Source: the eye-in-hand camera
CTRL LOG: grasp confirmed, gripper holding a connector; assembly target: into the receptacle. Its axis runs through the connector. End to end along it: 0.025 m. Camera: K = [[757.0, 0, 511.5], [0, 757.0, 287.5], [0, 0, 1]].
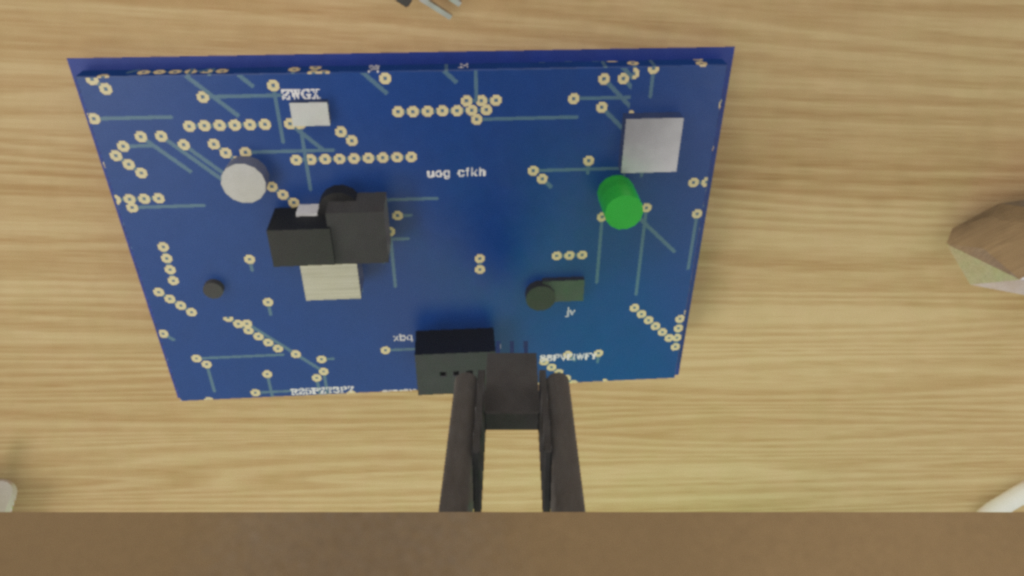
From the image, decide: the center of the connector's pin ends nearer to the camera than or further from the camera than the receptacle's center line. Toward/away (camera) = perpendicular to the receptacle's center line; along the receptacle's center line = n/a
Nearer
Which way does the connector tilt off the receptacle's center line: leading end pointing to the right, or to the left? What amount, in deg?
Right, 4.0 degrees
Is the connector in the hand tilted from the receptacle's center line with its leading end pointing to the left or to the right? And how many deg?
Right, 4.0 degrees
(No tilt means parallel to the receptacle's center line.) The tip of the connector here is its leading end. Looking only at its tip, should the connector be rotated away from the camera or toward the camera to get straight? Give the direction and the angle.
Toward the camera, 9.2°
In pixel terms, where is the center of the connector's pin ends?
(512, 342)
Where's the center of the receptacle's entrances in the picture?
(456, 373)
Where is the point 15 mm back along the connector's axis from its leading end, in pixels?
(512, 386)
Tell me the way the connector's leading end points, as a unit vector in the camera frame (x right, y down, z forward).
[0.00, -0.43, 0.90]
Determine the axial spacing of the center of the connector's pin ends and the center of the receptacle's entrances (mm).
1.7 mm
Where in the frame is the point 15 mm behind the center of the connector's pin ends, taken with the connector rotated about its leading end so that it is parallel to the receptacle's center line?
(518, 398)
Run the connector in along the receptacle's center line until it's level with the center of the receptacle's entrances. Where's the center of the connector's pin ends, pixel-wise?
(511, 336)
